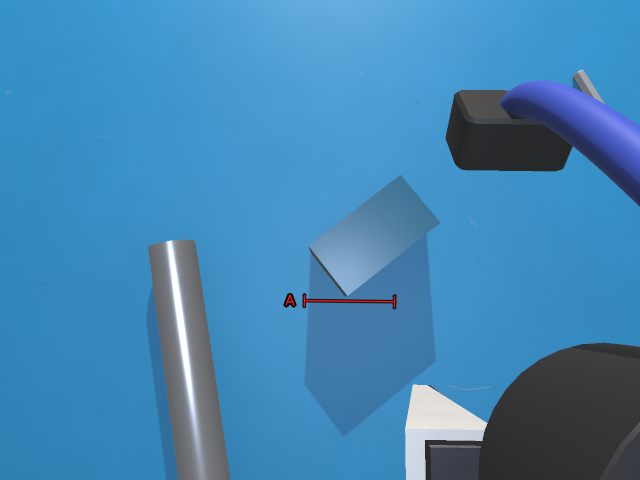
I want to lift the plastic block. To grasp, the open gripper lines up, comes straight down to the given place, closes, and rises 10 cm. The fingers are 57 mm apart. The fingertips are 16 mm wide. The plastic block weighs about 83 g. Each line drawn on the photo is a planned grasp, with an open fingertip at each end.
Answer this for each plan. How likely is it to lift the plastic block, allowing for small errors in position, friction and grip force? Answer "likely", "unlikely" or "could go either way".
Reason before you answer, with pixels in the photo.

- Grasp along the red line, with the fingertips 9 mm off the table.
Open fingertips: (304, 300) and (394, 301)
Way in: clear.
The fingers overlap it by 28 mm from their tips.
They only catch its edge, so the first finger pushes it aside.
Answer: unlikely
